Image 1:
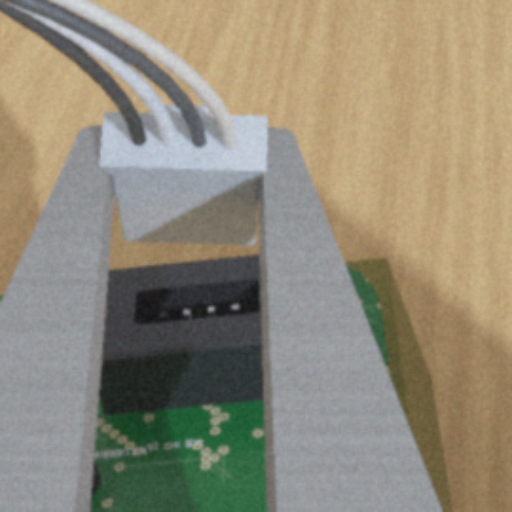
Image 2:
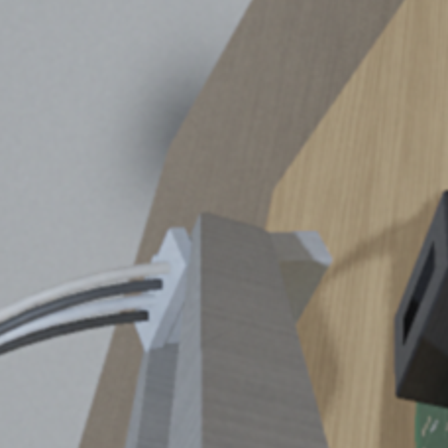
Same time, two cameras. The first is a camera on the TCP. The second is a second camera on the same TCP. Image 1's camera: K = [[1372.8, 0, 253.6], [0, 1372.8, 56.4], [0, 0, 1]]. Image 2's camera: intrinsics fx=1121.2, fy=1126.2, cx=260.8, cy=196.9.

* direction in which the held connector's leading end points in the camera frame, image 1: [-0.01, 0.48, 0.88]

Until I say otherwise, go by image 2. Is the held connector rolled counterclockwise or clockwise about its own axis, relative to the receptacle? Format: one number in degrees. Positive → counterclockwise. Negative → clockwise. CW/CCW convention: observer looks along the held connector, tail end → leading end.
-4

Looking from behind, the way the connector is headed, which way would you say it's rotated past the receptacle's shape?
Clockwise.
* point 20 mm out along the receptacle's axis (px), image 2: (278, 264)
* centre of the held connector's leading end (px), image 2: (304, 282)

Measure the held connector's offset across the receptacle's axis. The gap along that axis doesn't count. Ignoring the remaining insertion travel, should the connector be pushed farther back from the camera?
Yes.

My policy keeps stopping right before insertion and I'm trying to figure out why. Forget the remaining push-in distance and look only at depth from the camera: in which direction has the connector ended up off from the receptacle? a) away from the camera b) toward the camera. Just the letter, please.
b
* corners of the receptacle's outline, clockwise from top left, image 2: (434, 238), (435, 267), (403, 348), (402, 318)
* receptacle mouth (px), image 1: (197, 301)
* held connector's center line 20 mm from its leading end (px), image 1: (184, 148)

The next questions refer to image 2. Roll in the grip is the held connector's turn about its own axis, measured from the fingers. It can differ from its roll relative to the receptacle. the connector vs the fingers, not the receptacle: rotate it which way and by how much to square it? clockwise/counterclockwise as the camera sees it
counterclockwise, 2°
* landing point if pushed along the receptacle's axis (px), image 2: (423, 307)
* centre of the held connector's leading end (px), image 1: (190, 221)

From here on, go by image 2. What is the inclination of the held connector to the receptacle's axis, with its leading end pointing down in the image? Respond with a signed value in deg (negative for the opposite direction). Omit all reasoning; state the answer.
-13

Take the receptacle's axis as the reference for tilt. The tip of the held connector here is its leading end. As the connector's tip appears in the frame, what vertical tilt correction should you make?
Tip tilted down
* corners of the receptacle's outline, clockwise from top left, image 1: (136, 291), (259, 278), (260, 312), (133, 325)
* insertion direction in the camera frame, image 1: [0.13, 0.83, 0.54]
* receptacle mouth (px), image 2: (418, 294)
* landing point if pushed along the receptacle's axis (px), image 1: (211, 326)

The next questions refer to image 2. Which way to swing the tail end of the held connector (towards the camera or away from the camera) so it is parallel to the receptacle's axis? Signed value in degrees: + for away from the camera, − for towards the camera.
27

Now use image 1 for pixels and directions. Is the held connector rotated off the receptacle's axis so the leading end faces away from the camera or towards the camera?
away

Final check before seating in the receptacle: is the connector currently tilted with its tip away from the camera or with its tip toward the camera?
It is tilted with its tip 30° away from the camera.

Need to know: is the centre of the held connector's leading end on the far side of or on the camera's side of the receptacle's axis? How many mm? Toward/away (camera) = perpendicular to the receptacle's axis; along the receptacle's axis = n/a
camera's side, 5 mm
